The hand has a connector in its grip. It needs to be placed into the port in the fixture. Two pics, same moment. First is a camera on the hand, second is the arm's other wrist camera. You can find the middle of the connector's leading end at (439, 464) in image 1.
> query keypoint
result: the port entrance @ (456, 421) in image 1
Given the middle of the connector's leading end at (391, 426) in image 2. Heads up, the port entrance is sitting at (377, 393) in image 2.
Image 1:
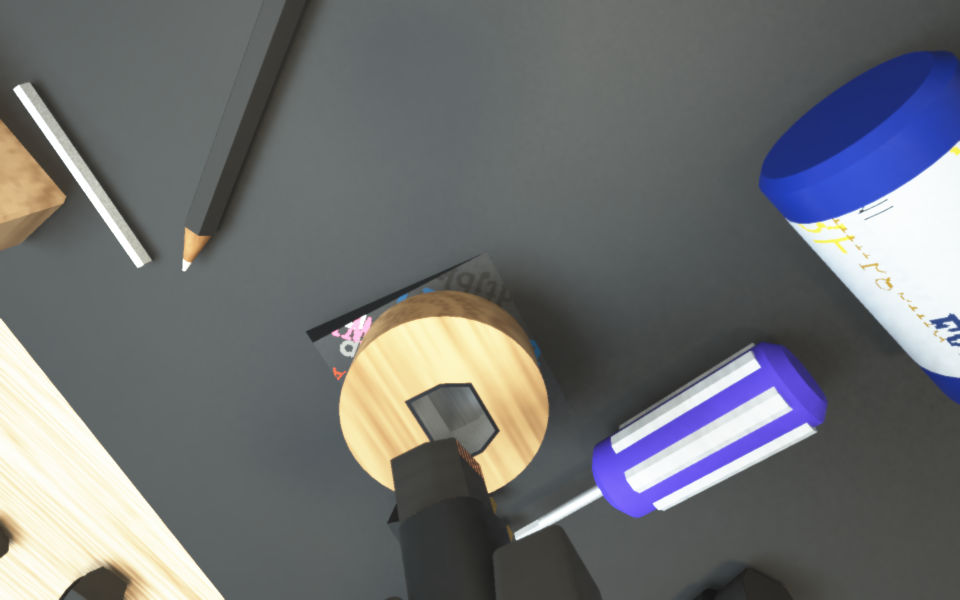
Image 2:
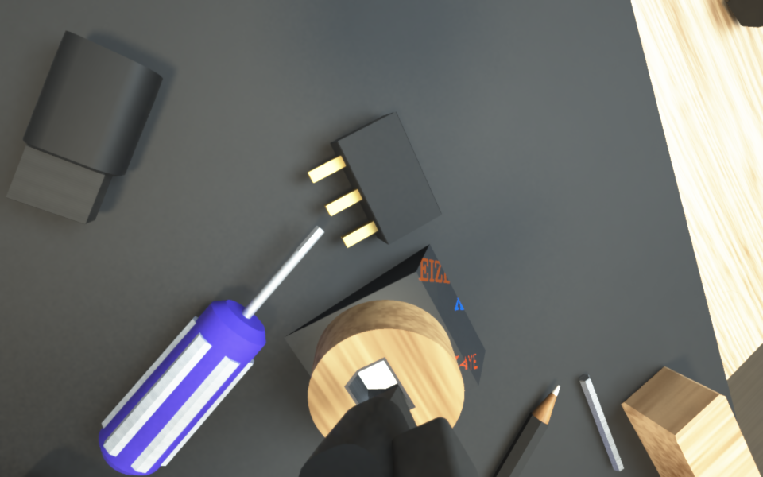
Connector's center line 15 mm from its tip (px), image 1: (454, 530)
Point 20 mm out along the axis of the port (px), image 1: (455, 472)
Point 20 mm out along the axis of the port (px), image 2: (379, 440)
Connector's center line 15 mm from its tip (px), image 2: (381, 447)
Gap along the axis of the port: 16 mm
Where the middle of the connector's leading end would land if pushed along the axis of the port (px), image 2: (388, 390)
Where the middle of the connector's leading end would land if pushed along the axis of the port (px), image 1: (441, 425)

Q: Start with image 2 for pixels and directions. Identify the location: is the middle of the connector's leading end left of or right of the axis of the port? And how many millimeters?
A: 3 mm right

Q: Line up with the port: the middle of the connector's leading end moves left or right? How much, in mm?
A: 3 mm left

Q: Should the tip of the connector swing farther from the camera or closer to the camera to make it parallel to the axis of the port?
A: Closer

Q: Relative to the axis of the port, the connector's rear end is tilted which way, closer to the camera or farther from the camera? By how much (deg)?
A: 23° closer

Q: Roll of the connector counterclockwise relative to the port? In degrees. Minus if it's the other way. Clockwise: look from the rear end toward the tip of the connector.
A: 0

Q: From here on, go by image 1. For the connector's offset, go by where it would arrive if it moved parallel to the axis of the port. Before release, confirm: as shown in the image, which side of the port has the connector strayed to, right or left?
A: Left
